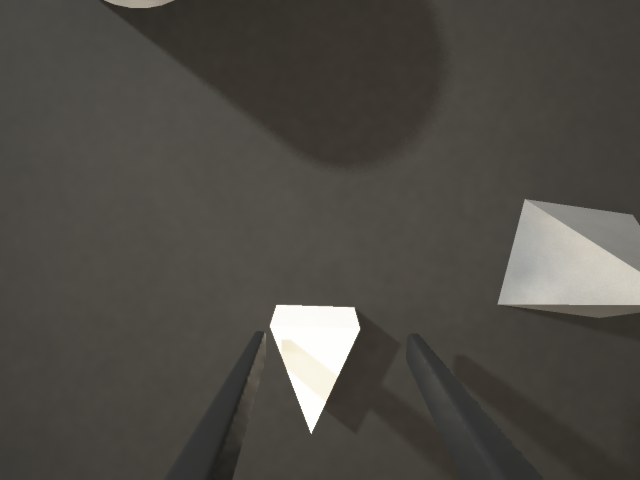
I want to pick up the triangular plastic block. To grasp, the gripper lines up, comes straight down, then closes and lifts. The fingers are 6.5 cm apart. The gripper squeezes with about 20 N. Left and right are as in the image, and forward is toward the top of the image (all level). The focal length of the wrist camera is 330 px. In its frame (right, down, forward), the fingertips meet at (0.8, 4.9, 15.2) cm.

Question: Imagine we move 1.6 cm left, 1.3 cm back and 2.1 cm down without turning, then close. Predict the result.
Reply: It's held firmly, and lifts cleanly.

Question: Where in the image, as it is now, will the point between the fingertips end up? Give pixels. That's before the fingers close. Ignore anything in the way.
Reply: (303, 348)

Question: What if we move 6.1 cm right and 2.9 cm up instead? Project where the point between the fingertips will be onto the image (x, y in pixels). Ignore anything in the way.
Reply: (503, 383)

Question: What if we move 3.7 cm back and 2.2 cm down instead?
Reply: (333, 387)
